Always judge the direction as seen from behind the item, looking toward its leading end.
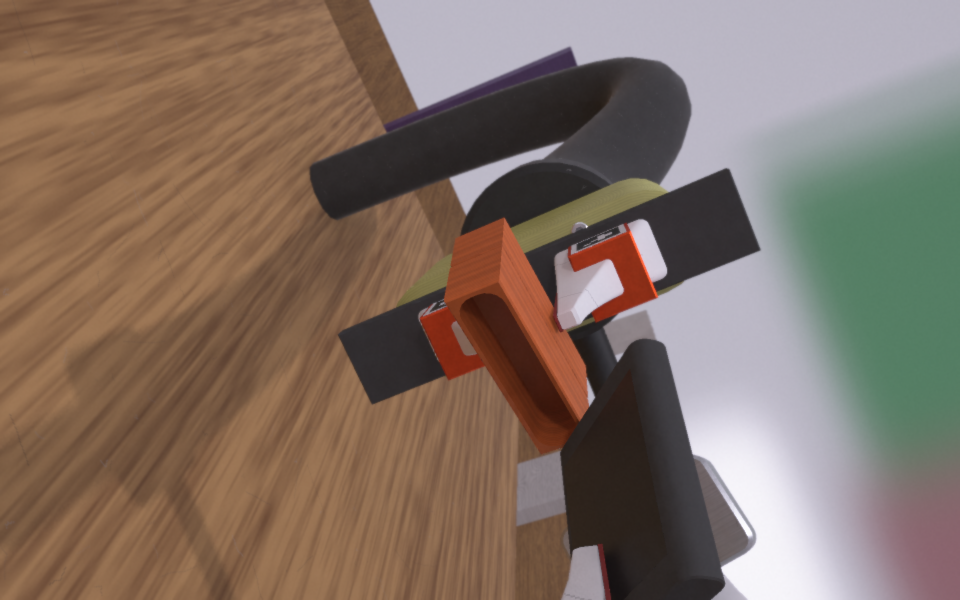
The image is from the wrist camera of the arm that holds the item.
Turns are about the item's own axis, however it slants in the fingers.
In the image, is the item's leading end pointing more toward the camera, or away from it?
away
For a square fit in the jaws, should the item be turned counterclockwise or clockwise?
counterclockwise
